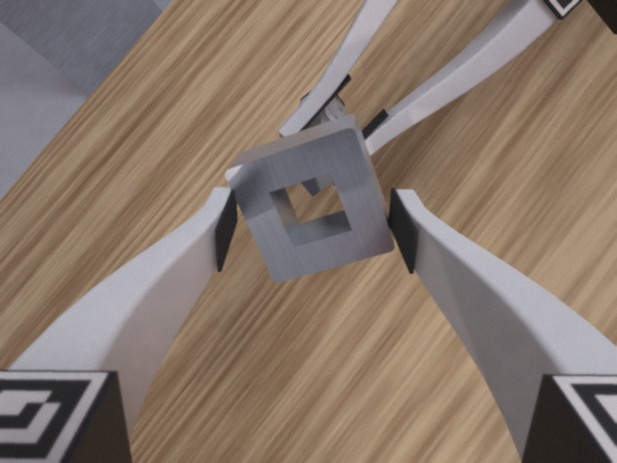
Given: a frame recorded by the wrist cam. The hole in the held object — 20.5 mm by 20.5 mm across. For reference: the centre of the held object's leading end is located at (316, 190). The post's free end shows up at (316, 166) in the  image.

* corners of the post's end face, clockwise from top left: (283, 162), (319, 133), (349, 169), (312, 196)
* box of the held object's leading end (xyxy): [236, 111, 393, 257]
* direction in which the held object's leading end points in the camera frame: [0.11, -0.43, 0.90]
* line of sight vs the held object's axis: 22°
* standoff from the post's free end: 11.2 mm
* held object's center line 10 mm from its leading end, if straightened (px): (315, 200)
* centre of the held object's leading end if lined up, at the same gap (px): (315, 175)
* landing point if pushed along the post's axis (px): (317, 179)
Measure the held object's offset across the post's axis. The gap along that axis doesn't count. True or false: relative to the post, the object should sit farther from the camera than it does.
False
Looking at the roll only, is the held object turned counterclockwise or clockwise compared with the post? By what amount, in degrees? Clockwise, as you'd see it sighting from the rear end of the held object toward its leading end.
18° clockwise
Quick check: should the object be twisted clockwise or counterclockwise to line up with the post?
counterclockwise
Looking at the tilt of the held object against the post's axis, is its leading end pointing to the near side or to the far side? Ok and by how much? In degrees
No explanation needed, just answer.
2° to the near side
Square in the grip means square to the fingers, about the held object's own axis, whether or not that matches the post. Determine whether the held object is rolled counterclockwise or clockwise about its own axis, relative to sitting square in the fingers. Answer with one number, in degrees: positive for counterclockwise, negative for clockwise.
22
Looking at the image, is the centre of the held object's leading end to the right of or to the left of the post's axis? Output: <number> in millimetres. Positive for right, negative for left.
0.8
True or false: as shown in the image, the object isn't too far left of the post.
True
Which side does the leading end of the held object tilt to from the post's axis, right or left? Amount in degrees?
3° right
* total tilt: 4°
